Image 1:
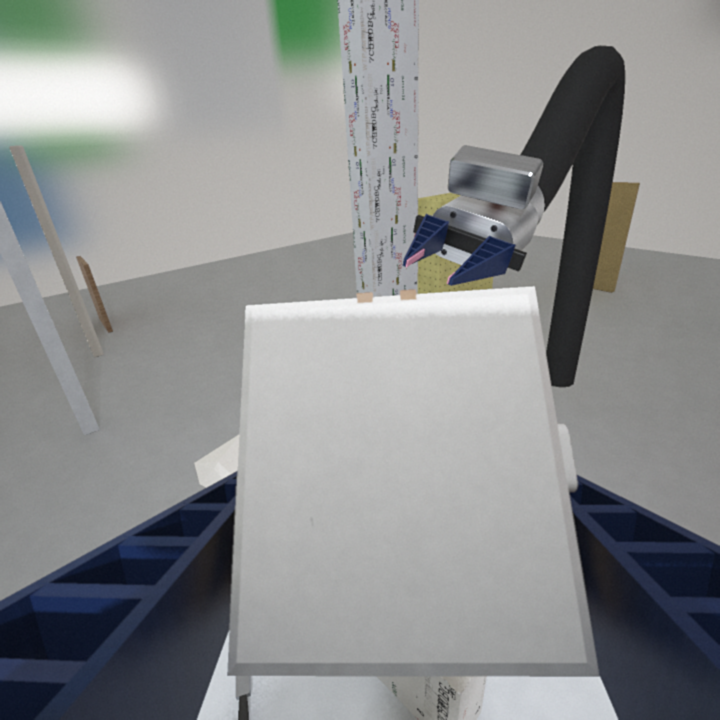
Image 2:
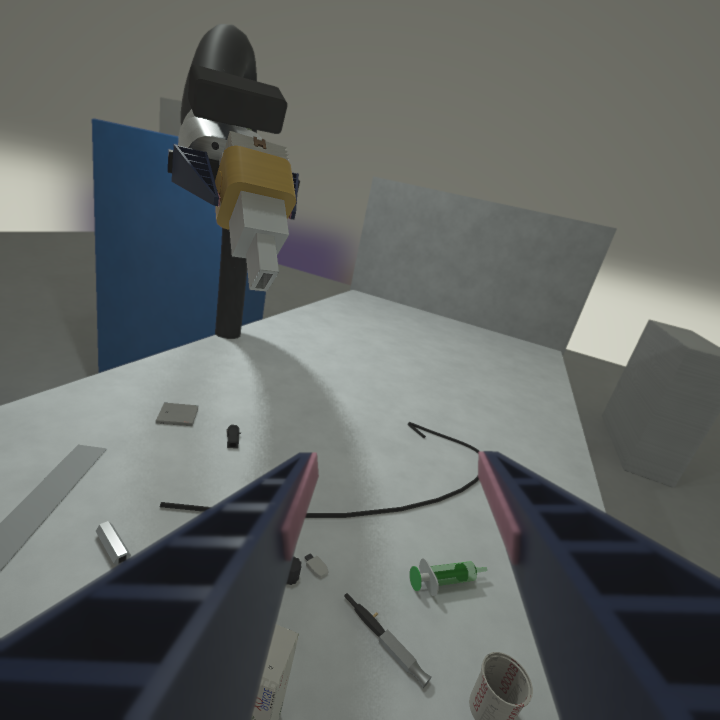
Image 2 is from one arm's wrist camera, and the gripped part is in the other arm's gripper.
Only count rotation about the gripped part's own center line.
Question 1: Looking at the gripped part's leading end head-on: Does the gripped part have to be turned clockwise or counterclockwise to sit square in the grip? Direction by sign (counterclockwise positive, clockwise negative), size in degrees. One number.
2

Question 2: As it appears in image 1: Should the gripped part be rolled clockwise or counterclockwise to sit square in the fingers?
clockwise

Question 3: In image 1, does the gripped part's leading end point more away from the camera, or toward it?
away

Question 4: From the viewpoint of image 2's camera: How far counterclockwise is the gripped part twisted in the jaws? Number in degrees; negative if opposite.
-2

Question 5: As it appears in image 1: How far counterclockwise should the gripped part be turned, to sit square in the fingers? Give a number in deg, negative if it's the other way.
-2
